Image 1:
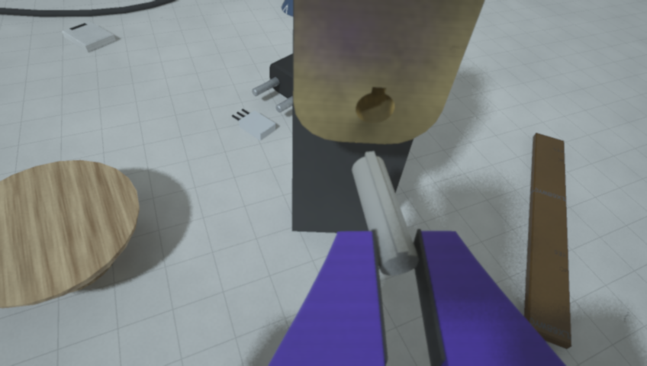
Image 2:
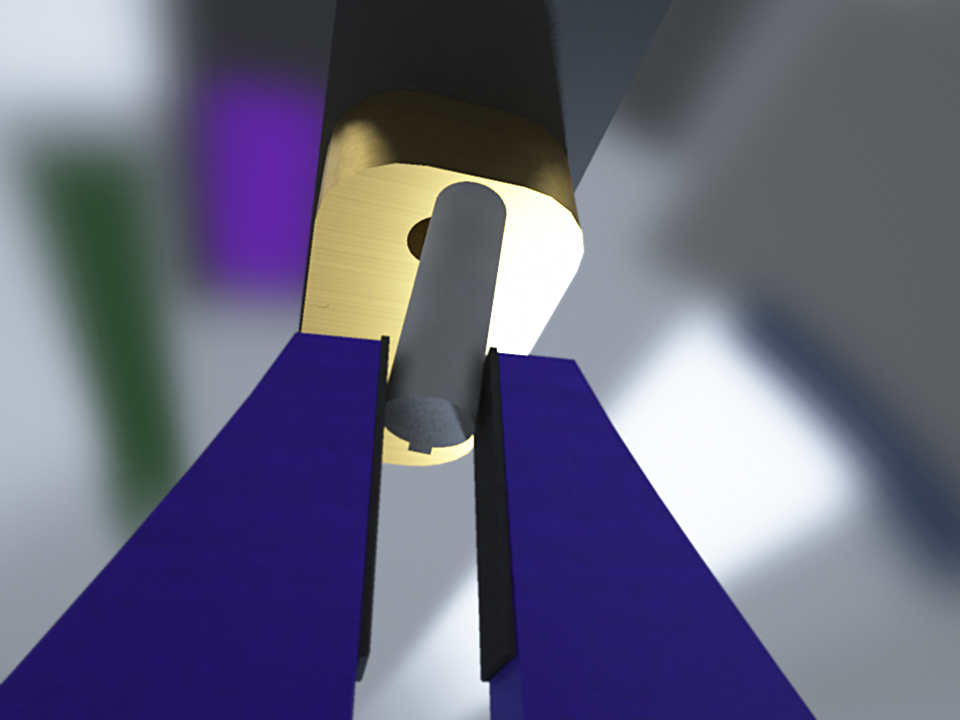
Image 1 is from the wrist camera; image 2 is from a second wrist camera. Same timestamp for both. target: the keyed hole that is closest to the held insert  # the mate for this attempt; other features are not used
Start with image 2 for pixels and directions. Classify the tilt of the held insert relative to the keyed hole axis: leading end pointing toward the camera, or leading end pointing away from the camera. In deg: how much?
1° away
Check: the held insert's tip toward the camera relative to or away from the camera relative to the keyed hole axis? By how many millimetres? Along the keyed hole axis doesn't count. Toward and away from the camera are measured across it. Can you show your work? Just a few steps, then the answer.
Image 2: leading end at (470, 211), keyed hole at (441, 242)
Image 1: leading end at (368, 167), keyed hole at (374, 108)
Let g be the gap along the axis, d the offset away from image 2's camera, and s the offset to the right in image 2
s ≈ 3.6 mm
In image 2 it looks -3.4 mm out along the axis: 0.69 g + 0.73 d - 0.02 s = -3.4
In image 1 it looks 14.3 mm out along the axis: 0.62 g - 0.78 d - 0.01 s = 14.3
Solving: g = 7.9 mm, d = -12.1 mm
=> 12.1 mm toward
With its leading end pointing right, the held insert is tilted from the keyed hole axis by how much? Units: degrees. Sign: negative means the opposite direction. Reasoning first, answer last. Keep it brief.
Leading end at (470, 211)
20 mm back along its center line: (442, 349)
If it were straight, that would be at (475, 354)
The difference has a component of 33.7 px left
At about 10.71 px/mm, that's 33.7 / 10.71 = 3.1 mm
Its rear end leans asin(3.1 / 20) = 9° that way, so its leading end points right
=> 9
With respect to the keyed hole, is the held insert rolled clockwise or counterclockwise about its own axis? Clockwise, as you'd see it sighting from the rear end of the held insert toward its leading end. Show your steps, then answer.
Across its leading end, its midline runs from (435, 202) to (506, 220)
Matched to the keyed hole, that would run from (435, 200) to (505, 222)
So it's rolled about 5° counterclockwise
=> Counterclockwise
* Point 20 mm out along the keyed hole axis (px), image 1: (383, 168)
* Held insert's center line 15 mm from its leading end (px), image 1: (383, 214)
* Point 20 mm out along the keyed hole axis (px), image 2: (441, 363)
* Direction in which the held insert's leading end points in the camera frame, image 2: [0.12, -0.78, 0.62]
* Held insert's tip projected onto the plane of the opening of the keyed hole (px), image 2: (469, 167)
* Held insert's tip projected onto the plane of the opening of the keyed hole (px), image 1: (366, 145)
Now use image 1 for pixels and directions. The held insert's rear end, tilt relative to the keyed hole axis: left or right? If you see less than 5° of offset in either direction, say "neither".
Right
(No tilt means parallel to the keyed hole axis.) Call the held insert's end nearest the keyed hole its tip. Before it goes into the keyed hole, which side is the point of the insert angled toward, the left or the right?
It's angled toward the left.
